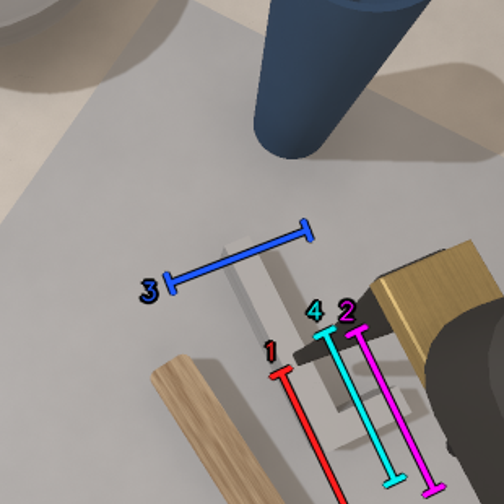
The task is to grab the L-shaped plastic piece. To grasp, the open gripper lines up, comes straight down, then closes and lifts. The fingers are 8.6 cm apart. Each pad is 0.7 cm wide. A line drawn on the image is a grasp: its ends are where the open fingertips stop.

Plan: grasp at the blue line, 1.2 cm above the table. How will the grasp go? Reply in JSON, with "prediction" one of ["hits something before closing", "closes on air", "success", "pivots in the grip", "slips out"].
{"prediction": "success"}
